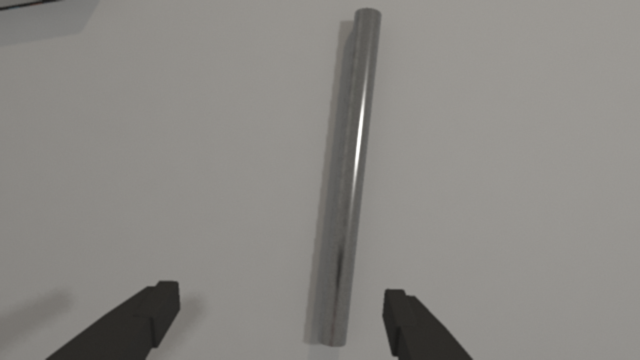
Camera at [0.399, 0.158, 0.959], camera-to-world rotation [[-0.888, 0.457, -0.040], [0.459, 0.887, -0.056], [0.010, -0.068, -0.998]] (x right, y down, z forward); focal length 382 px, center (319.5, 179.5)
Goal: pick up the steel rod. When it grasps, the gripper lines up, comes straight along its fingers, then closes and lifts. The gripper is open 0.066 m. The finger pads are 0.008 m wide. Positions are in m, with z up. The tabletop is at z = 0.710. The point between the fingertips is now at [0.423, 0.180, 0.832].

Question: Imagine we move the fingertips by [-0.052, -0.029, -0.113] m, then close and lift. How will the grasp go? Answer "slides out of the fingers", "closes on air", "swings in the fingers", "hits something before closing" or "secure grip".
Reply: secure grip
